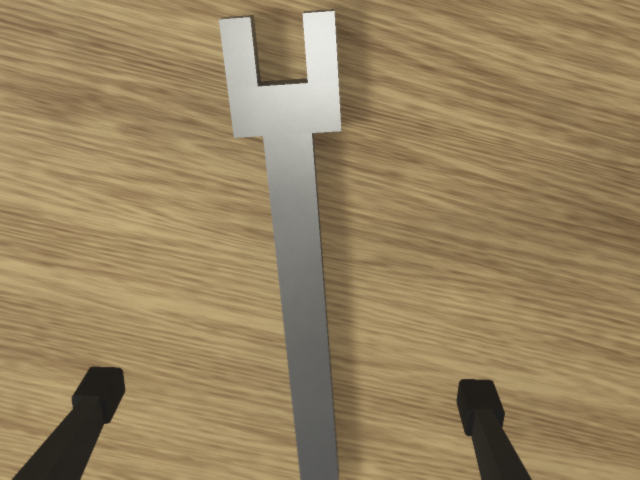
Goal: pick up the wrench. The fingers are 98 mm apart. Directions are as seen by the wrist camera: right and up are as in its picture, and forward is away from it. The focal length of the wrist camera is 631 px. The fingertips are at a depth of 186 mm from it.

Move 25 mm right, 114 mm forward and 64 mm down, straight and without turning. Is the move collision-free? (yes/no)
no

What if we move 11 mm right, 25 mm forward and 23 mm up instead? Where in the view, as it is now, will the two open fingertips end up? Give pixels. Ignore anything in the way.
(181, 293) and (475, 303)

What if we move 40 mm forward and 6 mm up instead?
(159, 338) and (432, 347)

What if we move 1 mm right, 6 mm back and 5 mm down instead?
(122, 401) and (466, 413)

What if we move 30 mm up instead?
(124, 278) and (457, 289)
